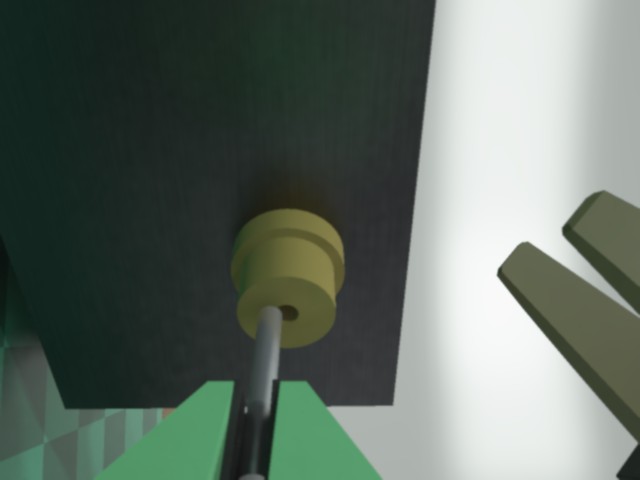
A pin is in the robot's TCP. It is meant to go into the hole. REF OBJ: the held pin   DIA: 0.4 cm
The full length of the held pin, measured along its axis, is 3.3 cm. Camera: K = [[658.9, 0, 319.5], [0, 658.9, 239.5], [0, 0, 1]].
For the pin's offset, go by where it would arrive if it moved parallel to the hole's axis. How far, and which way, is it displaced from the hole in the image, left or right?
2.8 mm left
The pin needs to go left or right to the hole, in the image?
Right
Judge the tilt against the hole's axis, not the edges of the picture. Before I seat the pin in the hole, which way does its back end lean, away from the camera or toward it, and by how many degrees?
Toward the camera, by 4 degrees.
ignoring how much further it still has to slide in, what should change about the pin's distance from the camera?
make it farther
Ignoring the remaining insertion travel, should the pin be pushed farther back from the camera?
Yes.
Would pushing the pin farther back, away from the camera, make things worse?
No
